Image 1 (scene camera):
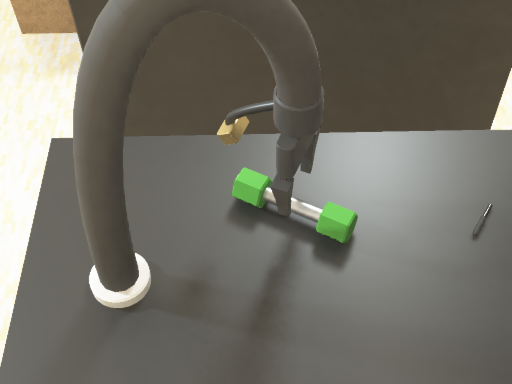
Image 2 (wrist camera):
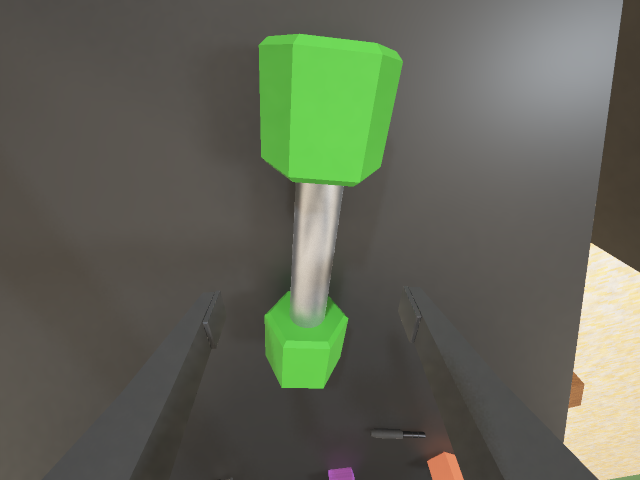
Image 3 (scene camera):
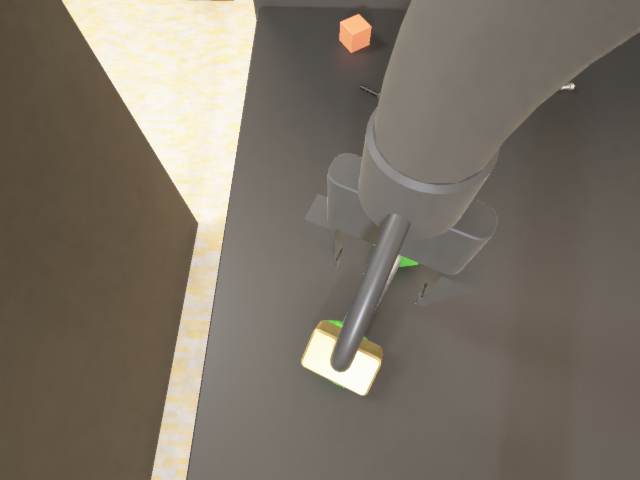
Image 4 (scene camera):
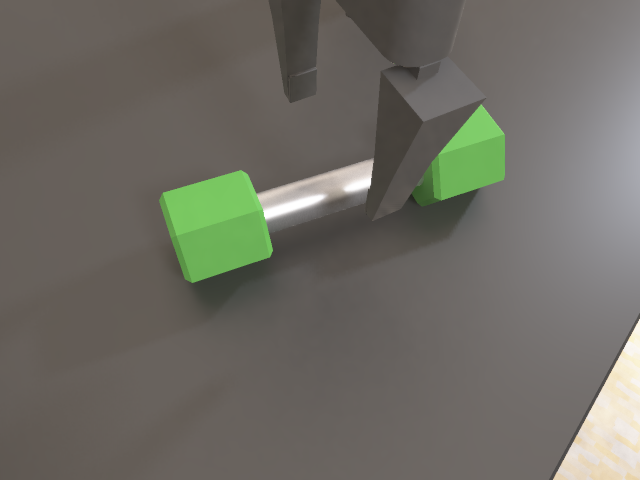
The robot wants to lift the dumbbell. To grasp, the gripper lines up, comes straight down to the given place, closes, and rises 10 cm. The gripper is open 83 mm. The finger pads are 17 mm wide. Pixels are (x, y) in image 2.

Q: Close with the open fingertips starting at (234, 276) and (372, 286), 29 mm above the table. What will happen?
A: It slips out of the fingers as they lift.
